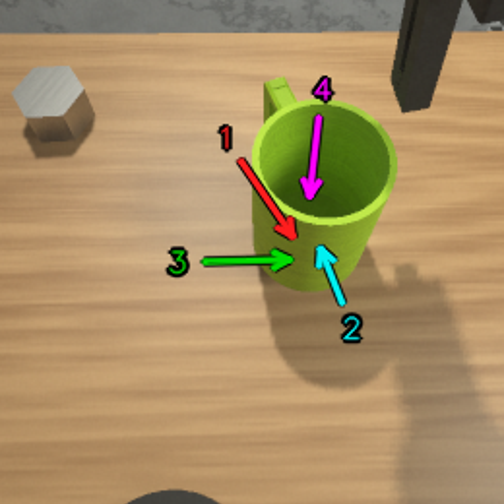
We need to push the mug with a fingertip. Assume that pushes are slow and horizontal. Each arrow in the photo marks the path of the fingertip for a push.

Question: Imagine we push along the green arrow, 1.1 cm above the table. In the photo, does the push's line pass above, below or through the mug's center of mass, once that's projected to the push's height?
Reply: Below it

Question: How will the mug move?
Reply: It slides, and turns counterclockwise by about 20° (seen from above).
